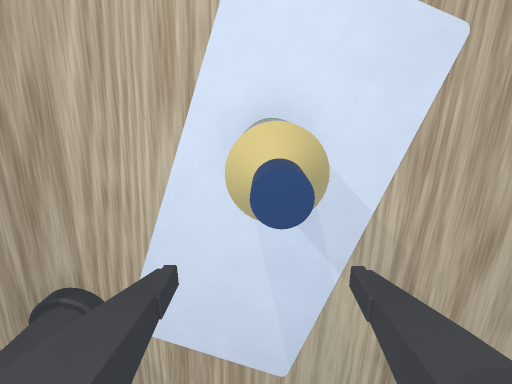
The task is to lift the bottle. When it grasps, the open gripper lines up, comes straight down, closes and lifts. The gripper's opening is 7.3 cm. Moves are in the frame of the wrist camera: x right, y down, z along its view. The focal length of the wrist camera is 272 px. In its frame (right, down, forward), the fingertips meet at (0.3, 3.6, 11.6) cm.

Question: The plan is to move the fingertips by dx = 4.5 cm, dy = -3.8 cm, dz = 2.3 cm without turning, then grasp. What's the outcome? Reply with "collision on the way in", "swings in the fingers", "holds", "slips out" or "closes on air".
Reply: collision on the way in
